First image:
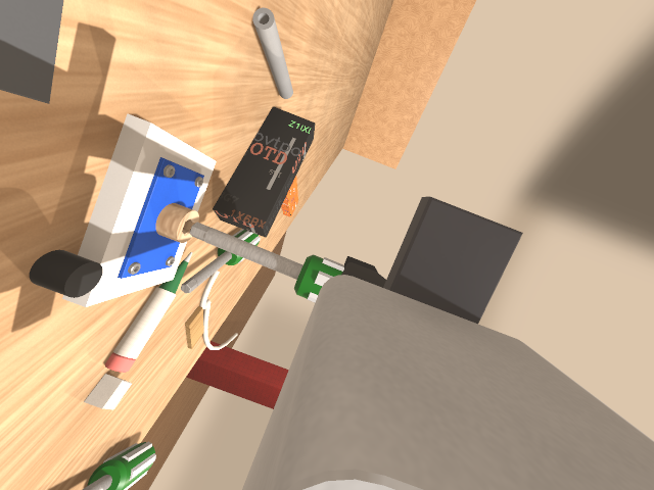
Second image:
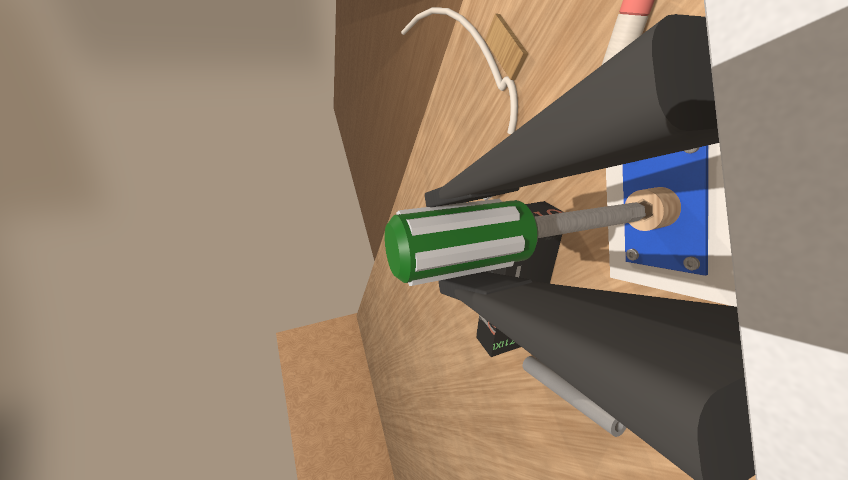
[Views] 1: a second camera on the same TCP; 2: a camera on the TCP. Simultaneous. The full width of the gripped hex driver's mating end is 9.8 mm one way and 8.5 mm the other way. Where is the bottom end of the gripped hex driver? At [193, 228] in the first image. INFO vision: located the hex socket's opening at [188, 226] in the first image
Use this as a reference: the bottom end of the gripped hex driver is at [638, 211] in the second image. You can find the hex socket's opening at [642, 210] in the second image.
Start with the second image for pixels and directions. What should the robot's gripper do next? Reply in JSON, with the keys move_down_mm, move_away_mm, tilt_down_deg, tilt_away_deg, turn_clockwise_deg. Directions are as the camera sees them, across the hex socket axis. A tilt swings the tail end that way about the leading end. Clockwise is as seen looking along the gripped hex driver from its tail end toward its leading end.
{"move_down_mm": 0.0, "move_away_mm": -0.1, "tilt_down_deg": 2, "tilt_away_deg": -1, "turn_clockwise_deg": 6}
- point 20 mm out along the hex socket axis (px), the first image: [219, 238]
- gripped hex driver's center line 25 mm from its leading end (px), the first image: [232, 244]
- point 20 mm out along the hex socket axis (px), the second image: [614, 216]
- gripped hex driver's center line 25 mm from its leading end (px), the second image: [601, 217]
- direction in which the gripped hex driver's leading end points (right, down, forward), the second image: [0.93, -0.14, 0.33]
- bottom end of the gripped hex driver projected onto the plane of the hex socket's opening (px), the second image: [642, 210]
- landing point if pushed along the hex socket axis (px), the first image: [188, 226]
